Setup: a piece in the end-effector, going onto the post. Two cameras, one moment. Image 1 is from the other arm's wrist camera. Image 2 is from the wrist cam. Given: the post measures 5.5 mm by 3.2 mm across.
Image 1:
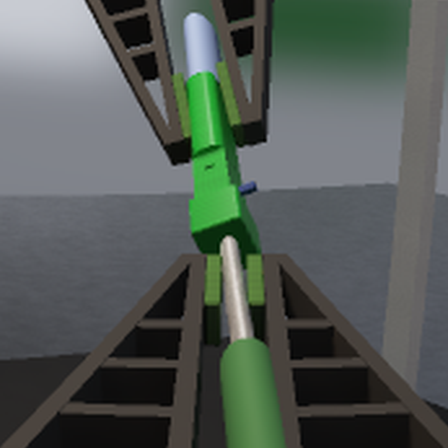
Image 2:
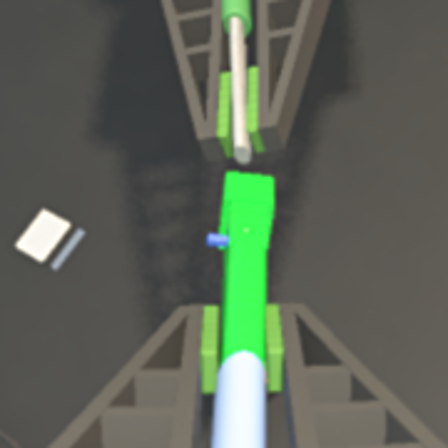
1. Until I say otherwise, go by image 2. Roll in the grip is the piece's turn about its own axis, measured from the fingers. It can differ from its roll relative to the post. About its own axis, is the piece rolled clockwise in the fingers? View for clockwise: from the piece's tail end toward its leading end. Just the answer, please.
Yes
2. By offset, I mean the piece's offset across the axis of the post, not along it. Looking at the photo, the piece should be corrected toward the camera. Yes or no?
Yes
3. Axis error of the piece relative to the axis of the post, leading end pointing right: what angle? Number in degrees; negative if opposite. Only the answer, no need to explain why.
2
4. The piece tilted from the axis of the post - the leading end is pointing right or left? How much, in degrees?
2° right
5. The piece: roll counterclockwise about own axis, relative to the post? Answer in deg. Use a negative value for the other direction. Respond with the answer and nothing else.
-22
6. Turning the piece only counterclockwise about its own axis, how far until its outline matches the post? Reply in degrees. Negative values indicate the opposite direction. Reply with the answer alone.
22
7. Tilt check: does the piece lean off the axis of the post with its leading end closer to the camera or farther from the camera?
Farther
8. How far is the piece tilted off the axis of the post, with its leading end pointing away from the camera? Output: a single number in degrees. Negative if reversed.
16
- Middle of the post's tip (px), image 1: [229, 251]
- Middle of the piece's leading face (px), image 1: [227, 249]
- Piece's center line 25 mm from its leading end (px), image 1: [218, 174]
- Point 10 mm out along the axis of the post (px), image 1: [226, 232]
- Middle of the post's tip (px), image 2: [242, 154]
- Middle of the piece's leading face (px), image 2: [246, 199]
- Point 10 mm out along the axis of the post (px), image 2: [243, 189]
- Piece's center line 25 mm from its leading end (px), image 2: [244, 269]
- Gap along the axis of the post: 10 mm
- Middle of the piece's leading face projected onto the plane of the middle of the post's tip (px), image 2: [245, 164]
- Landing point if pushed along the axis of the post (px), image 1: [230, 269]
